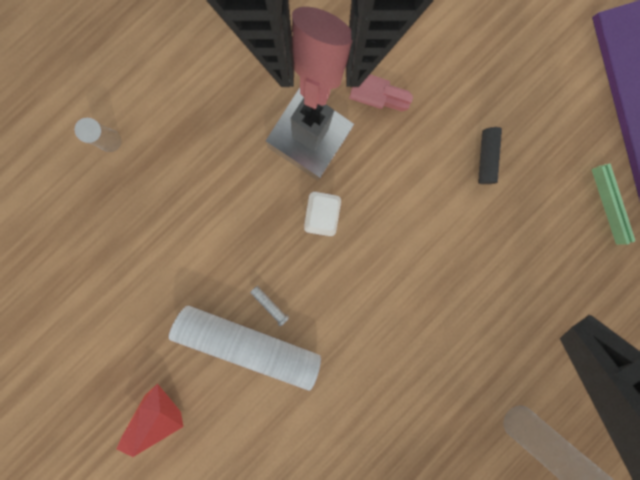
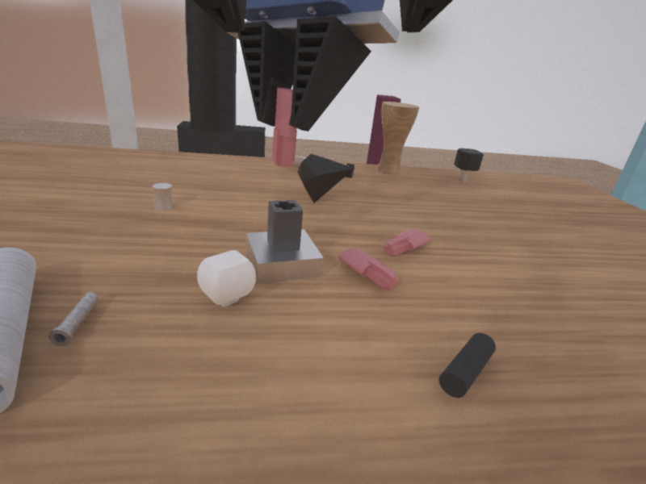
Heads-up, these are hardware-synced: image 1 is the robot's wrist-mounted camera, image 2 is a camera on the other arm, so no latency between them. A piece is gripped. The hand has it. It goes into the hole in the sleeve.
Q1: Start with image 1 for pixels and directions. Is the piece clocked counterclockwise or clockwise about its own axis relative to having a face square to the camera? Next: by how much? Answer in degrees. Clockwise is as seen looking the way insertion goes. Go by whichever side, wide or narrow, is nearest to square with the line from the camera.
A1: 14.7° clockwise

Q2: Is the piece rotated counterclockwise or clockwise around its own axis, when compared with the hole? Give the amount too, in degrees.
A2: 11.2° counterclockwise

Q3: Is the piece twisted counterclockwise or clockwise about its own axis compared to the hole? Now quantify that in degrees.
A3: 11.2° counterclockwise

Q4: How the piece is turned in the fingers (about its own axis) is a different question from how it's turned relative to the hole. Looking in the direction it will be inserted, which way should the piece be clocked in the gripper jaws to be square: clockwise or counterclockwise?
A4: Counterclockwise

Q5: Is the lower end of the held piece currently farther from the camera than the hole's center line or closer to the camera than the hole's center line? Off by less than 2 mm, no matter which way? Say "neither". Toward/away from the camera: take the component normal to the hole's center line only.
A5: Closer

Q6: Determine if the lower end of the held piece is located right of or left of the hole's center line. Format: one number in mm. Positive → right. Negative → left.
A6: -0.2

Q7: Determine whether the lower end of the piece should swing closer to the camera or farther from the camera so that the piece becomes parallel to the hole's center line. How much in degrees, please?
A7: 2.2° farther

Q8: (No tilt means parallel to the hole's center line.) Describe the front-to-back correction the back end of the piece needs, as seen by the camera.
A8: Leaning toward the camera

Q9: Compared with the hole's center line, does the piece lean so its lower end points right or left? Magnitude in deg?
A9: 0.5° right

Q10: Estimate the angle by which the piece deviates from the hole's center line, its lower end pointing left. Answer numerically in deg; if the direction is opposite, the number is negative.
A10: -0.5
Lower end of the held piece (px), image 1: (314, 97)
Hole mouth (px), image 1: (312, 114)
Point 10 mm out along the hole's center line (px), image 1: (313, 106)
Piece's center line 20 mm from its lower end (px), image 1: (317, 71)
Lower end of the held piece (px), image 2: (282, 165)
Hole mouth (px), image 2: (285, 205)
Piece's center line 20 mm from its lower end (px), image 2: (285, 131)
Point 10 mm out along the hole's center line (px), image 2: (286, 190)
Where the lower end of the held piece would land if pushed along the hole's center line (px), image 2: (280, 206)
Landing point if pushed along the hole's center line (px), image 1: (311, 120)

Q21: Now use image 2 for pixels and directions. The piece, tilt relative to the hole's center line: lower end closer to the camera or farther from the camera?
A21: Closer

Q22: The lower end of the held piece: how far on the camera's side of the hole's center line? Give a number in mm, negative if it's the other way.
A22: +2.3

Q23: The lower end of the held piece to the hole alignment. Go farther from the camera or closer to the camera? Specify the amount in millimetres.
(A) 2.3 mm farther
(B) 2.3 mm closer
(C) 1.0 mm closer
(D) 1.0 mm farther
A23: A
